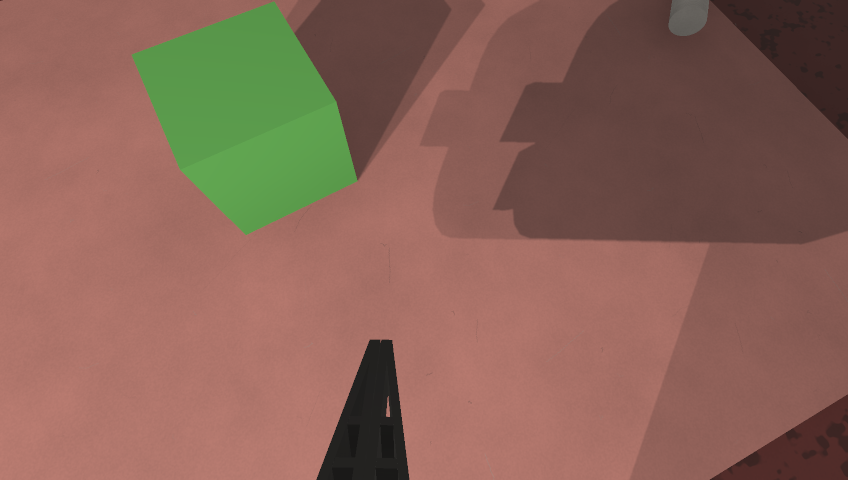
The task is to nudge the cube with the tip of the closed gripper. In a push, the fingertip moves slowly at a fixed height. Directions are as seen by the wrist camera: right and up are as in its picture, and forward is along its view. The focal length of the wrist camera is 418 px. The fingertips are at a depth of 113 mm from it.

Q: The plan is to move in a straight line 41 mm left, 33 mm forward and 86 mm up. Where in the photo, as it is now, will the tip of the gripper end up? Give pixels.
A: (273, 83)

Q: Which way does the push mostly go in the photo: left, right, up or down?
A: up

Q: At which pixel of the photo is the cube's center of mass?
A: (259, 126)

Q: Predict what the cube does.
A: It slides, and turns counterclockwise by about 30° (seen from above).
